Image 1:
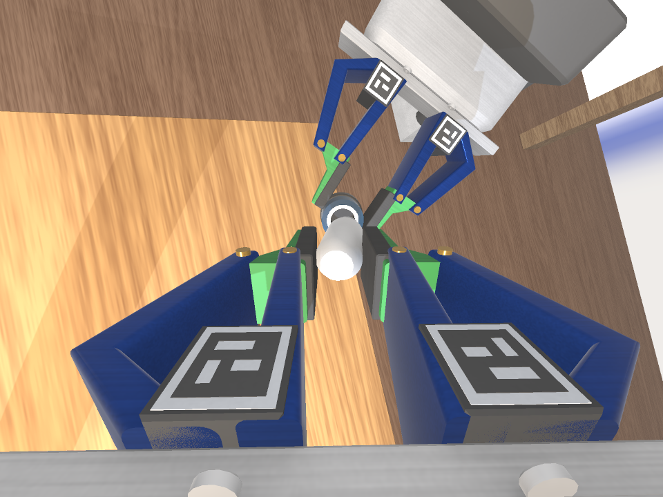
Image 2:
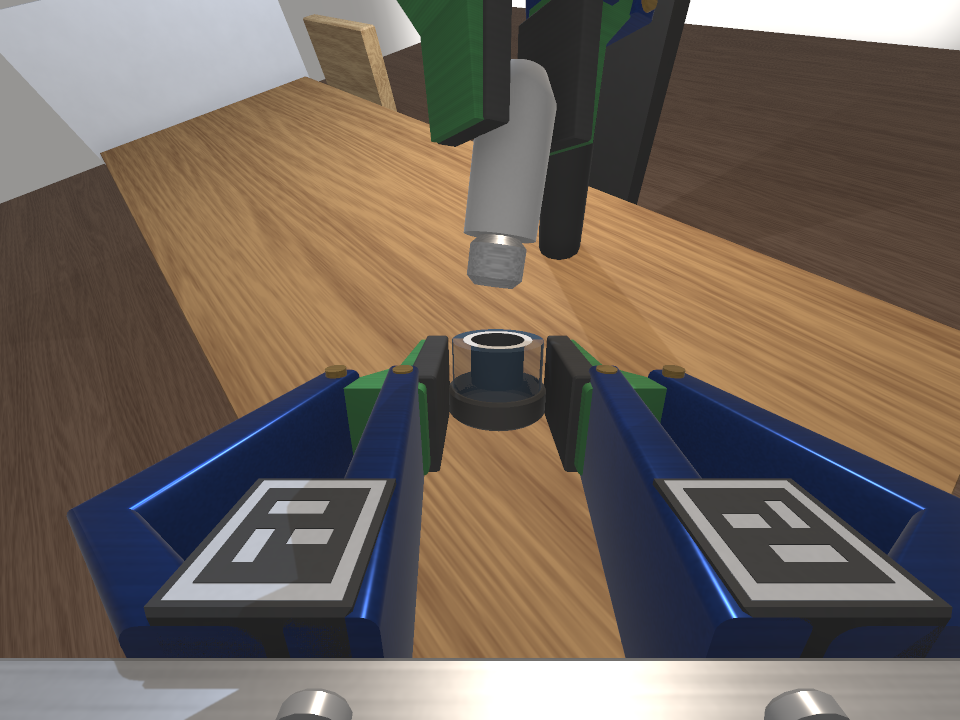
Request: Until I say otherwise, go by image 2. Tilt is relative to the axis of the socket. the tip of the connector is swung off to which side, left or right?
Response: left
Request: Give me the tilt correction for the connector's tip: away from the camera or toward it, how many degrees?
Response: Away from the camera, 5°
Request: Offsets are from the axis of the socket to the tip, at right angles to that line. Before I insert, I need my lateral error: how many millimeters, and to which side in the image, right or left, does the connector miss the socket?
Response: 1.6 mm, left
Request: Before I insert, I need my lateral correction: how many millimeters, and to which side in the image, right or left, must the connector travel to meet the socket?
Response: 1.6 mm, right
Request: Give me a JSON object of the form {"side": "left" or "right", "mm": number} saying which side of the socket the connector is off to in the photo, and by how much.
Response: {"side": "left", "mm": 1.6}
